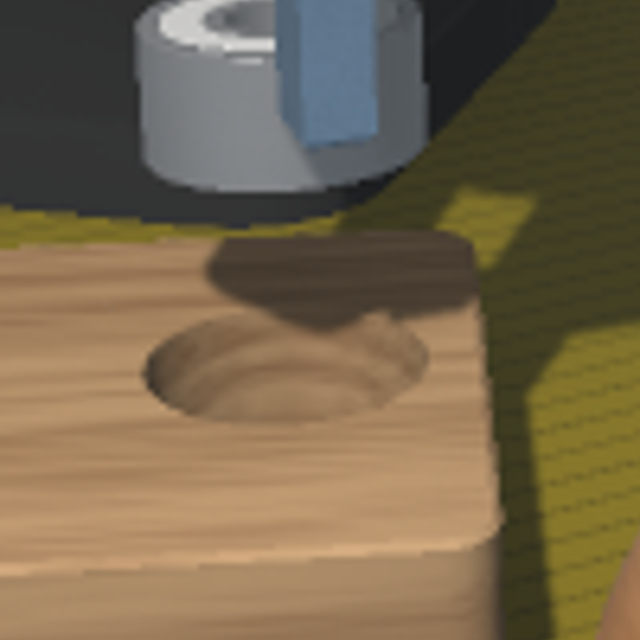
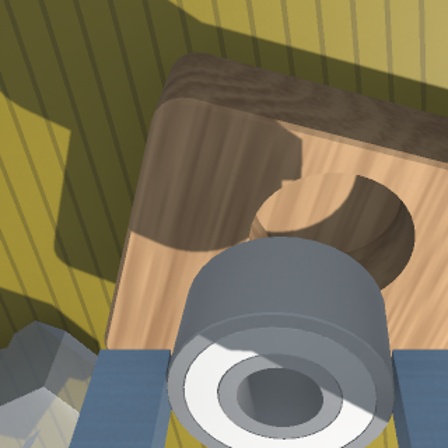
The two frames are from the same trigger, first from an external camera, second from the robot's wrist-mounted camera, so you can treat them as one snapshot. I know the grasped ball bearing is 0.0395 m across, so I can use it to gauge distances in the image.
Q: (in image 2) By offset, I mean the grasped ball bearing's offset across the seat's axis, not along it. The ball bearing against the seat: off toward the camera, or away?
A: toward the camera
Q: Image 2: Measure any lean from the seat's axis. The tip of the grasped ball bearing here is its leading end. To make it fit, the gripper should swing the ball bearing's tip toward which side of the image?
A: Left
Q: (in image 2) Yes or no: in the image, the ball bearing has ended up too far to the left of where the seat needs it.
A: Yes
